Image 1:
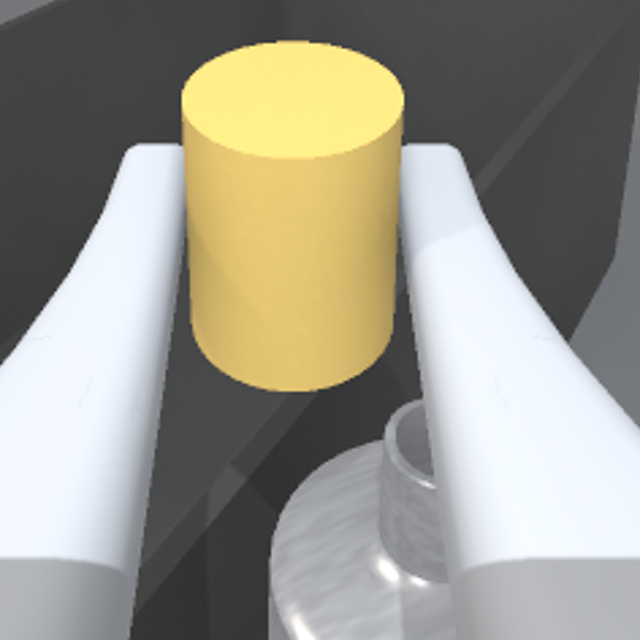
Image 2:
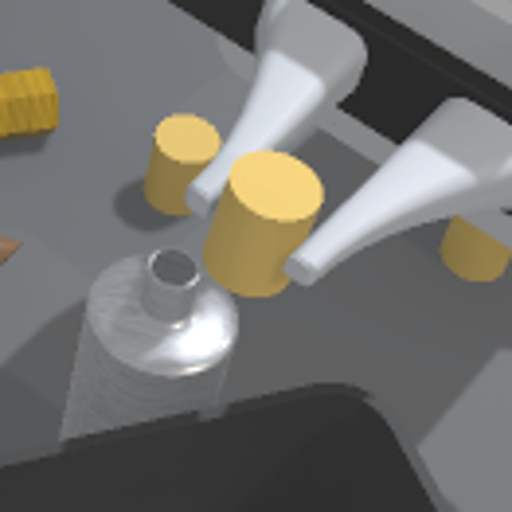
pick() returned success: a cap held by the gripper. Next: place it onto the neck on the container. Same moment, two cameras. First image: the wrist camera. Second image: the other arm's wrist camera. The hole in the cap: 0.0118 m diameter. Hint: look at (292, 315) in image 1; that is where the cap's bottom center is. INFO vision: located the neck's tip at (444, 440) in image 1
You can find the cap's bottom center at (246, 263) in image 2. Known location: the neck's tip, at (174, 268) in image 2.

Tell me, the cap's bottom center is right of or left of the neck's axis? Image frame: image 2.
right

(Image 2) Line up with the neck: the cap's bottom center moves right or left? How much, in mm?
left, 12.0 mm

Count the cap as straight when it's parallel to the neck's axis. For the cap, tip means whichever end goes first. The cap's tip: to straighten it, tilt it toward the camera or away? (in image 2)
Away, by 2.8°.

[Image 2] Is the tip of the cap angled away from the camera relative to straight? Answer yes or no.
no

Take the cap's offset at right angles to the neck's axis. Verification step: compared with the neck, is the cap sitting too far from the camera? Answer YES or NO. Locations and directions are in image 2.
NO

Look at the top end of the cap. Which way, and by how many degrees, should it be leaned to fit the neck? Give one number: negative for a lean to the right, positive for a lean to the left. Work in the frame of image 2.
+2.8°

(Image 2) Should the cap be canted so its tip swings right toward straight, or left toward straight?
Right

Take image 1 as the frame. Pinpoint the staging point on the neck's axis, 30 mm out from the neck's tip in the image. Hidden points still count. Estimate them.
(472, 120)

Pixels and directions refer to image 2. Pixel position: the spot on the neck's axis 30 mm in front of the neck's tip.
(201, 159)

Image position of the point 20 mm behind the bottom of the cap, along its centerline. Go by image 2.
(275, 186)

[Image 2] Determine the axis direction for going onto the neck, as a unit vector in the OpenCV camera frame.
[-0.04, 0.70, 0.72]

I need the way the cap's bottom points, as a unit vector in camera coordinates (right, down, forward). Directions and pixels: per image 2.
[-0.10, 0.72, 0.69]

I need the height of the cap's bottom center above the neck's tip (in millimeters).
12.5 mm

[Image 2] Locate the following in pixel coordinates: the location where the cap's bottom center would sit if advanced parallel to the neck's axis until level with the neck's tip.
(234, 306)

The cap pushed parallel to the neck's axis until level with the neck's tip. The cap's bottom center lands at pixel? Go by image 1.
(289, 441)

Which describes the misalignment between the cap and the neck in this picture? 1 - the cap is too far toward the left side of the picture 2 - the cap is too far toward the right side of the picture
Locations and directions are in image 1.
1

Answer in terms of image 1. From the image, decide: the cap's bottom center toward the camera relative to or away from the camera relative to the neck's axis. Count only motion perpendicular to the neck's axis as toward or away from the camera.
toward

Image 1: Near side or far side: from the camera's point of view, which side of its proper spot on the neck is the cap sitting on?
Near side
